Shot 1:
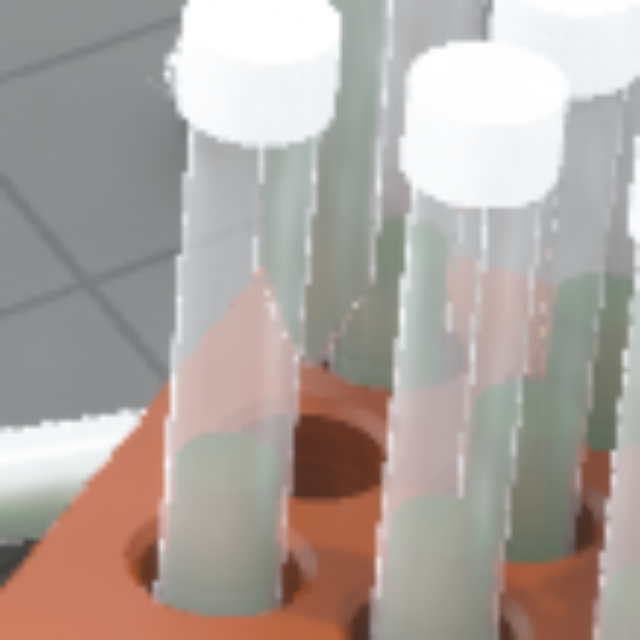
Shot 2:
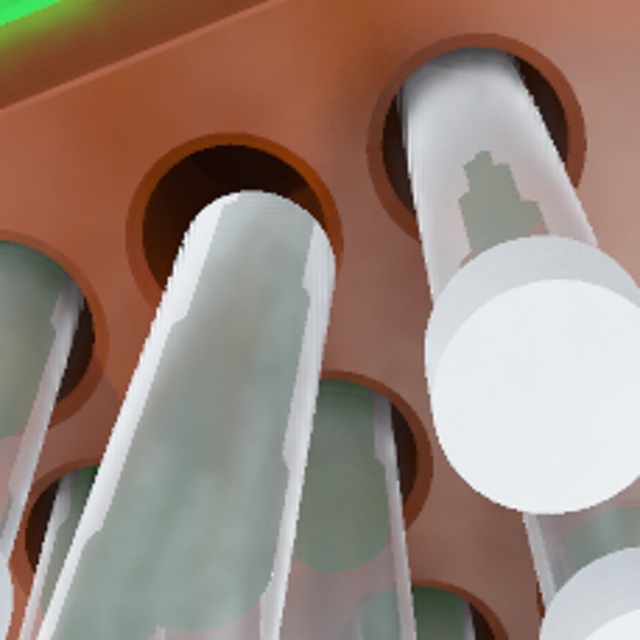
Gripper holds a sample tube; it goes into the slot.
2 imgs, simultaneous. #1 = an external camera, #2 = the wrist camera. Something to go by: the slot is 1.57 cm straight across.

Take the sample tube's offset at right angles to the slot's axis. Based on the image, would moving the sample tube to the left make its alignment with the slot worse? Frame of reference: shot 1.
Yes
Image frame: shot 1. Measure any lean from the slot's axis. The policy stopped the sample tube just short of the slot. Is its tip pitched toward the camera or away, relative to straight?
Its tip is pitched away from the camera.
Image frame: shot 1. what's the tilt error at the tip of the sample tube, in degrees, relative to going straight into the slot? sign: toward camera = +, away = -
-4°
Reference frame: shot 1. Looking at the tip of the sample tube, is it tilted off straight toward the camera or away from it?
Away
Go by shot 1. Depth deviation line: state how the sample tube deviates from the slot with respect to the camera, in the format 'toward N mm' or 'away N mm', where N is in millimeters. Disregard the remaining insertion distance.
away 4.6 mm
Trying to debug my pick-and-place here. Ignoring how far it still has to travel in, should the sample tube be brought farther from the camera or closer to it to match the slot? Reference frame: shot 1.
Closer
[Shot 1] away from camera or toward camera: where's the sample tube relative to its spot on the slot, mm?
away from camera, 4.6 mm
